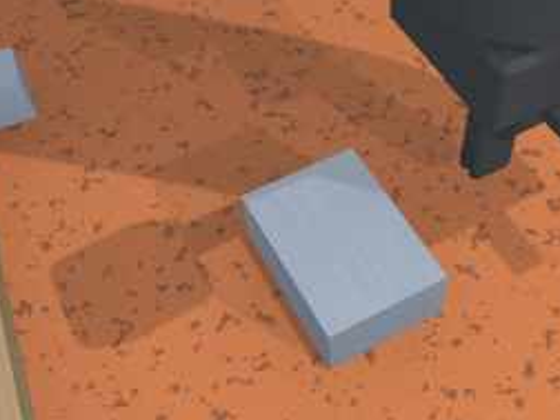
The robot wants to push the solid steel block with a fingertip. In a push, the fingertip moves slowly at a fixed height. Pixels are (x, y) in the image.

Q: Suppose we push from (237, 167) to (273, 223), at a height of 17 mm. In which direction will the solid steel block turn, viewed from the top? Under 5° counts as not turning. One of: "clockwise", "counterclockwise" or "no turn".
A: counterclockwise

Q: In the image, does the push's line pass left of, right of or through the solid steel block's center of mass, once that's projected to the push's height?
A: Left of it

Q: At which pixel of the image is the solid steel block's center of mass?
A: (341, 254)

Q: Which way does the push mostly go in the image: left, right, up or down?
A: down
